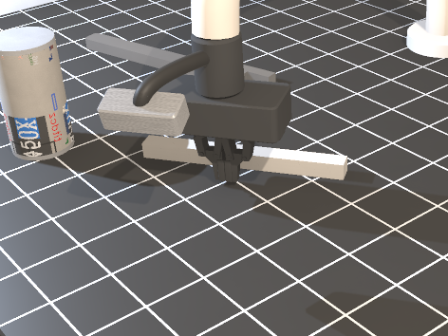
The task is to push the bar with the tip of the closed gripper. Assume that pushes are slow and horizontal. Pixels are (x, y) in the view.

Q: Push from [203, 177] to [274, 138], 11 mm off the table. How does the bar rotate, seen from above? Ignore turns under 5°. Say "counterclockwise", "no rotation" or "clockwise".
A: no rotation
